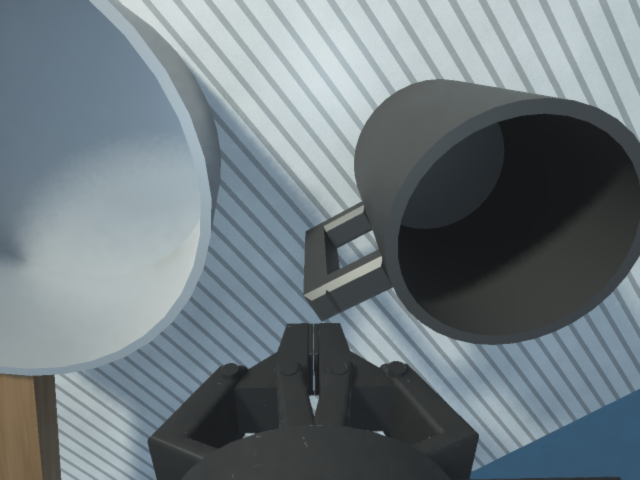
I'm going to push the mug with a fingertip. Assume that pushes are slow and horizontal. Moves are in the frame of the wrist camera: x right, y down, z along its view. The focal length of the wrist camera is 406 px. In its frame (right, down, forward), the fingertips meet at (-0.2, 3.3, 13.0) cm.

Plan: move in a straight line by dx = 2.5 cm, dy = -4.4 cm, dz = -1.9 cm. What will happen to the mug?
It slides, and turns clockwise by about 30° (seen from above).

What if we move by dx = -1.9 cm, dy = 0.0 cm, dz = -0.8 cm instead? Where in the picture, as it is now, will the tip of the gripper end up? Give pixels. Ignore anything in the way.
(251, 350)

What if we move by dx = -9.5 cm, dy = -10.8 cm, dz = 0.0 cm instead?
(18, 5)

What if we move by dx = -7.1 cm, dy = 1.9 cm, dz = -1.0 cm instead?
(73, 417)

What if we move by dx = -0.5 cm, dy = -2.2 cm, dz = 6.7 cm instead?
(305, 262)

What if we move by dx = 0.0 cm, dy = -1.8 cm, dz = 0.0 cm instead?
(313, 286)

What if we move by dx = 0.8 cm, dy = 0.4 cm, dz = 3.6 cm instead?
(334, 331)
